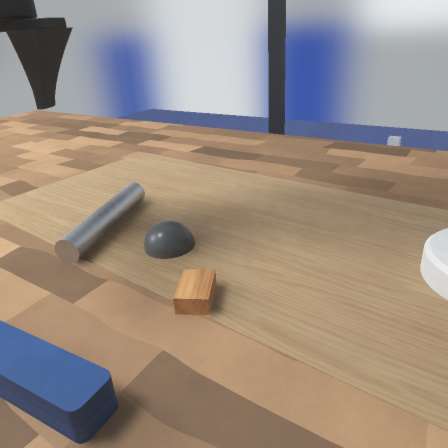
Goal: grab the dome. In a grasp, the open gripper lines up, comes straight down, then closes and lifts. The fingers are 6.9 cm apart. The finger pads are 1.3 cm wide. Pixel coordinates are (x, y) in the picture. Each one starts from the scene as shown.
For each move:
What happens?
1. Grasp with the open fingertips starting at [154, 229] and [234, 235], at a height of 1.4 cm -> A finger hits the dome on the way in.
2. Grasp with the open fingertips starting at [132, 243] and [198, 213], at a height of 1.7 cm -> It slips out of the fingers as they lift.
